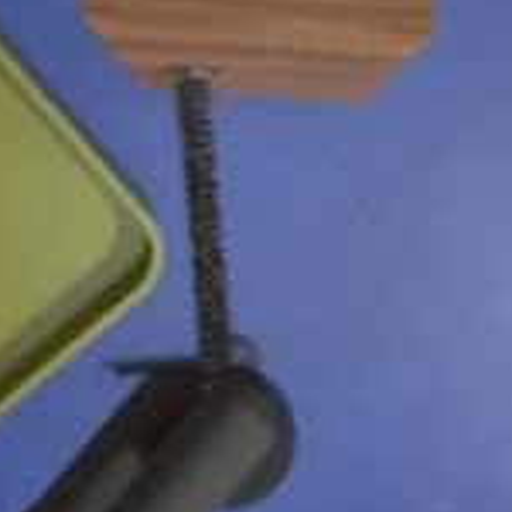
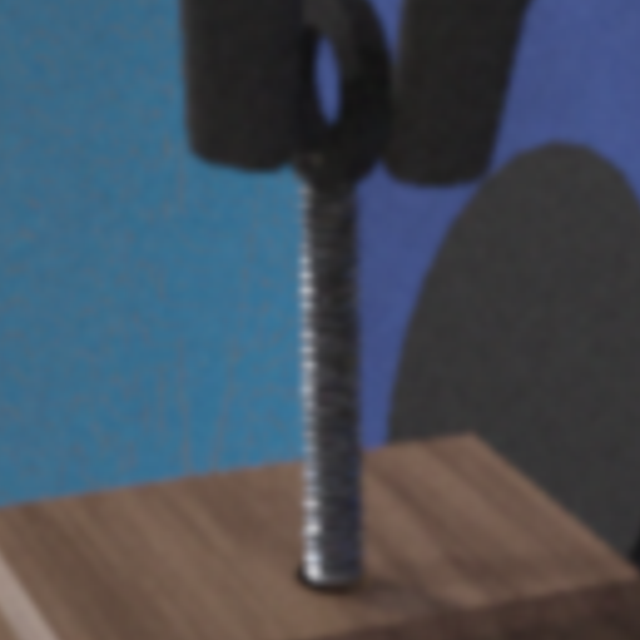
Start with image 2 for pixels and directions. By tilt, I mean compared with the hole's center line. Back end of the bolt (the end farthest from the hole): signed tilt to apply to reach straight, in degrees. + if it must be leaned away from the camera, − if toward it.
-7°
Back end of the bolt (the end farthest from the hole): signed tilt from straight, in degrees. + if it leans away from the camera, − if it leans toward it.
7°
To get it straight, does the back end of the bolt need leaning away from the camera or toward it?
Toward the camera
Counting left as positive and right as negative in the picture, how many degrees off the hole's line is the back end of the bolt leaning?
6°
